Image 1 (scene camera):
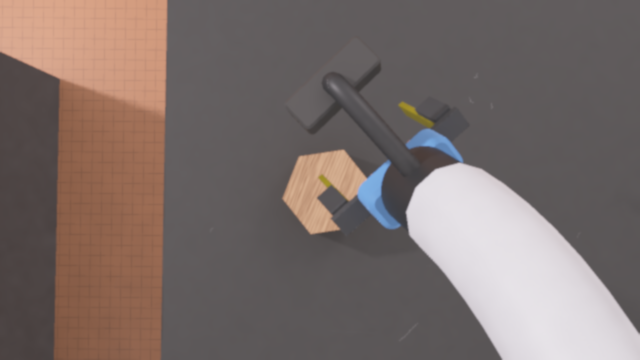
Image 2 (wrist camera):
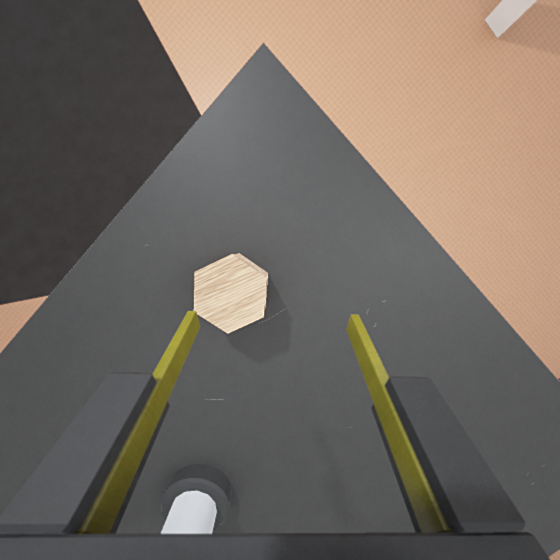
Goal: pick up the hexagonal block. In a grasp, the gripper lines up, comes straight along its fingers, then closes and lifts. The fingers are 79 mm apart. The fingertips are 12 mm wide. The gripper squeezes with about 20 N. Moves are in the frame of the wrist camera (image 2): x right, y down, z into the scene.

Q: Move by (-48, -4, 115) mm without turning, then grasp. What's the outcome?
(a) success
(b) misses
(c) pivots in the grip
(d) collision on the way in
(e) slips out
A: a

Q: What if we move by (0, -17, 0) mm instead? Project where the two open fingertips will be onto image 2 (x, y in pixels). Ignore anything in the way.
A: (198, 285) and (347, 289)

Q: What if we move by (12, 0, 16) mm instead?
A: (229, 313) and (358, 316)

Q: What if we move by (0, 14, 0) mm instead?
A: (199, 345) and (348, 348)

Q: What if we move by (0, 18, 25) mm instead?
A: (214, 338) and (334, 340)
